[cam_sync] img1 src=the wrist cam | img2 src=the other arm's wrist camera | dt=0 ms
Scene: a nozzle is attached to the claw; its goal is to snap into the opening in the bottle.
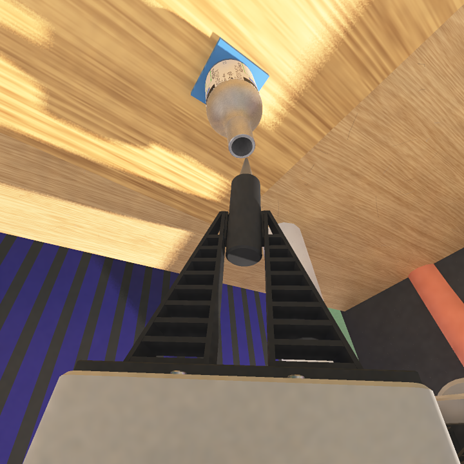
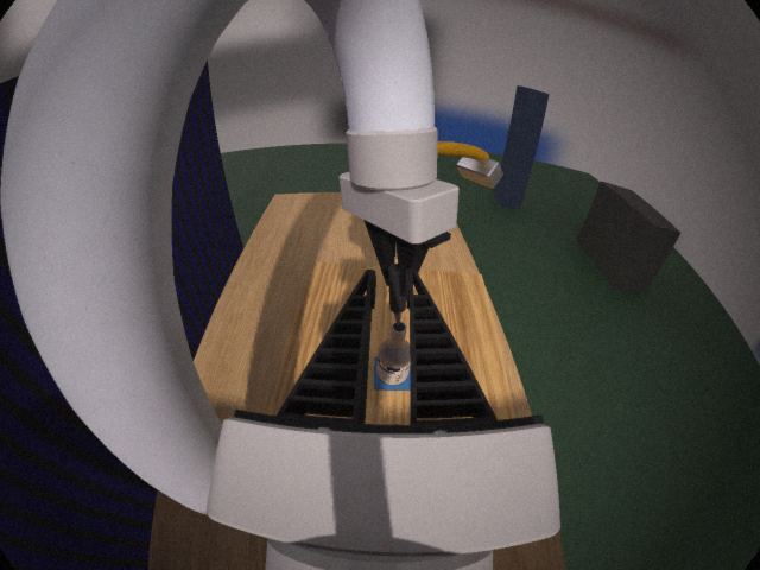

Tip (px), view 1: (246, 159)
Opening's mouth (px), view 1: (242, 147)
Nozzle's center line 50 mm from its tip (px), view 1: (244, 213)
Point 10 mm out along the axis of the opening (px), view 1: (243, 155)
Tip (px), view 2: (398, 324)
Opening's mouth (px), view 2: (399, 326)
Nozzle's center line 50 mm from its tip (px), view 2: (397, 290)
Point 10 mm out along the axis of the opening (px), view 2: (399, 321)
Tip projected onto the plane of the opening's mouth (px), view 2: (397, 329)
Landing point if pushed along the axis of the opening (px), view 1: (244, 151)
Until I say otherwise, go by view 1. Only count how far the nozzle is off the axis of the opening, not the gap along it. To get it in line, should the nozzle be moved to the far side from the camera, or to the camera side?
To the camera side, 4.3 mm.
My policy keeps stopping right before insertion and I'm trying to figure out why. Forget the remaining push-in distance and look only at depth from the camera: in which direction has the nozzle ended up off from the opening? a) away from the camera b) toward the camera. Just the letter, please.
a
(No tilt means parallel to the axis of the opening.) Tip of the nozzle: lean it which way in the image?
Left
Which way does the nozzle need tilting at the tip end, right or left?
Left
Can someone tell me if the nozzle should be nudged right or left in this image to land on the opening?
It should be nudged left.
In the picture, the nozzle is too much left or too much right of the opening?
Too much right
